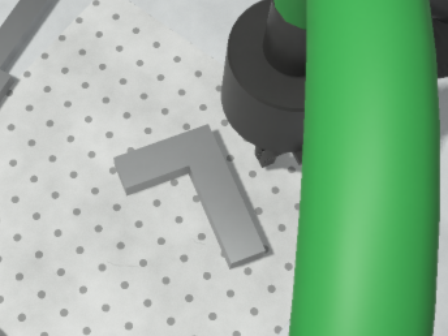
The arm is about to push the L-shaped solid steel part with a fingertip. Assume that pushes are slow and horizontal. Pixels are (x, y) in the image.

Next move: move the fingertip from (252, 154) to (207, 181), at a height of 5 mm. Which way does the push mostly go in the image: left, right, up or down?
left

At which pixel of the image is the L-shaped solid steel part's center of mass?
(197, 185)

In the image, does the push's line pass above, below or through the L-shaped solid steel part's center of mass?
Through it

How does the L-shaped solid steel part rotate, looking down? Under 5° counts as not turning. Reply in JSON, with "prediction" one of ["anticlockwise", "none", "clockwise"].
{"prediction": "none"}
